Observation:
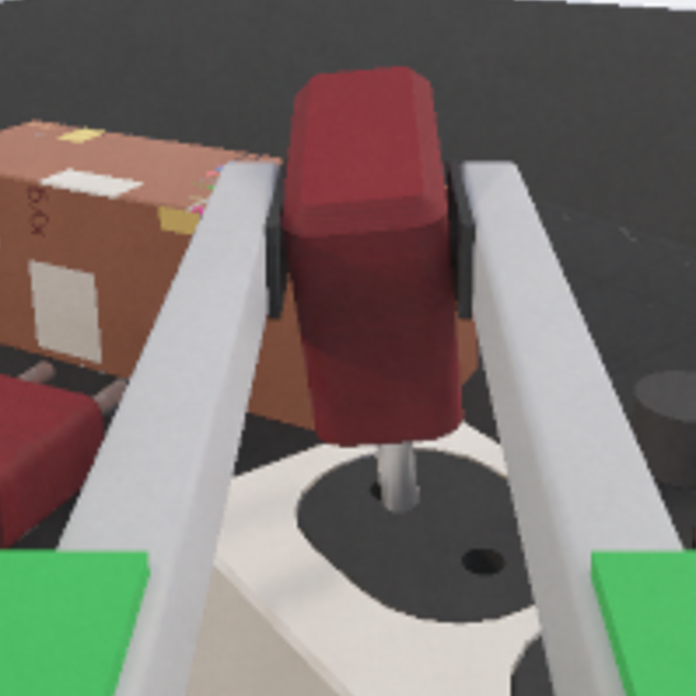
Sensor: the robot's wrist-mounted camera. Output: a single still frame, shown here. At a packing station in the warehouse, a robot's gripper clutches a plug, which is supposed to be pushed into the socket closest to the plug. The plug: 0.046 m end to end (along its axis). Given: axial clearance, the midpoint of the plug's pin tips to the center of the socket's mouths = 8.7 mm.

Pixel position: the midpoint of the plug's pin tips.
(398, 447)
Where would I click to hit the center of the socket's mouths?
(433, 524)
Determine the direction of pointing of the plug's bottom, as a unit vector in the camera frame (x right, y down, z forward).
[0.10, 0.85, 0.51]
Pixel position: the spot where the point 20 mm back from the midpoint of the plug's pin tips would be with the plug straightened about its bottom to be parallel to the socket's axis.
(399, 305)
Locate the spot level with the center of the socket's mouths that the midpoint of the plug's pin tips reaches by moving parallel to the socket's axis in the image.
(397, 505)
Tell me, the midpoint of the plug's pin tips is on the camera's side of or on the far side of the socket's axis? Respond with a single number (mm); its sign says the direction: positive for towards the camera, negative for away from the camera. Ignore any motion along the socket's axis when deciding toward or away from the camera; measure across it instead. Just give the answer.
-4
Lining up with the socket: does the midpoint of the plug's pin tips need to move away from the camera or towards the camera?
Towards
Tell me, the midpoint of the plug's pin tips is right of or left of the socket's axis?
Left
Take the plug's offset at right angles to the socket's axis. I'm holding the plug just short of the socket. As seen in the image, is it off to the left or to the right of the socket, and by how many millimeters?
To the left, 5 mm
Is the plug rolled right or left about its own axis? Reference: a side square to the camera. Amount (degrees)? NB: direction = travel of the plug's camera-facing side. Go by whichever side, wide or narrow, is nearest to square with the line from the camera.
2.8° left
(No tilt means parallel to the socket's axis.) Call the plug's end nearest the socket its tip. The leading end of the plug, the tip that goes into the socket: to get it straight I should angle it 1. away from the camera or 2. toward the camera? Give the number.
2
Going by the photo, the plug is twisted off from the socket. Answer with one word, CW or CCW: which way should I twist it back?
CCW
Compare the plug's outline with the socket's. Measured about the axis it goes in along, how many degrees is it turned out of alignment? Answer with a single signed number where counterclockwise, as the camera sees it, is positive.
-36.2 degrees
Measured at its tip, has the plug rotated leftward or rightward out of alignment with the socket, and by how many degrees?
Rightward, 5.1°
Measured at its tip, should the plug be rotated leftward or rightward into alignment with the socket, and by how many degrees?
Leftward, 5.1°
